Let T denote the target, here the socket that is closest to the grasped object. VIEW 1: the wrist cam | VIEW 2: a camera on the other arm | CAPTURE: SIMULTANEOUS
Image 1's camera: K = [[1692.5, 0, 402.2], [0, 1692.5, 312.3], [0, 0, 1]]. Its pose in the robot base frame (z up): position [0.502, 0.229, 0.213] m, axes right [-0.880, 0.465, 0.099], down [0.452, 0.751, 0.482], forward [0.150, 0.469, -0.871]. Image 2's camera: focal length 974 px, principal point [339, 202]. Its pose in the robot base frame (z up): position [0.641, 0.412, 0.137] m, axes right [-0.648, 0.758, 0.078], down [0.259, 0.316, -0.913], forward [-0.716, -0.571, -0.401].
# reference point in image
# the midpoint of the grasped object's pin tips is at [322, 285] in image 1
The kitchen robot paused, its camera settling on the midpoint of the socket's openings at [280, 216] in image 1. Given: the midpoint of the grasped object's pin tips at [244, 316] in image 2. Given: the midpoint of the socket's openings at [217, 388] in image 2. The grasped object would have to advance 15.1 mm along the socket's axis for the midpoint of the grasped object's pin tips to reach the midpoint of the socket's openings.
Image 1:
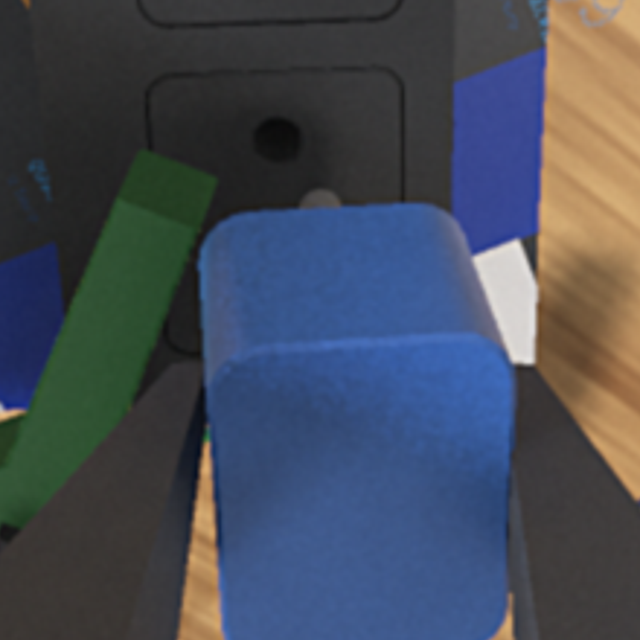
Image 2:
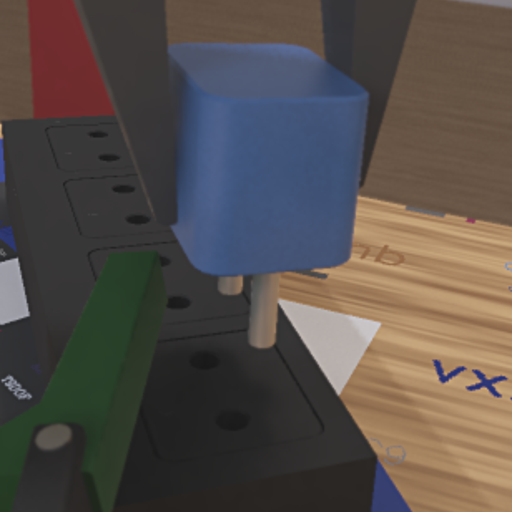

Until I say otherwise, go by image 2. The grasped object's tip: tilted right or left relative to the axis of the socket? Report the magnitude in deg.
left, 1°
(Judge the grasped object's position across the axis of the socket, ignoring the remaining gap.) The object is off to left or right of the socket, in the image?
Right
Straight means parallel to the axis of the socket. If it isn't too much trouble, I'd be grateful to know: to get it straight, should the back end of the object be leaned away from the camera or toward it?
Toward
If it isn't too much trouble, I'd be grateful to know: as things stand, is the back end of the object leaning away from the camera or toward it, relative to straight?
Away
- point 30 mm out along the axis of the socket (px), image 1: [290, 344]
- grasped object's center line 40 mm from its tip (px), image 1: [360, 485]
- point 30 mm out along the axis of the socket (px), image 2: [222, 238]
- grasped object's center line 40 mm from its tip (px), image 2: [259, 94]
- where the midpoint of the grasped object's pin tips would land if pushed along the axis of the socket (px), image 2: [241, 389]
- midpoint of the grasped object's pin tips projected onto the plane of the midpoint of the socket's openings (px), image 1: [314, 225]
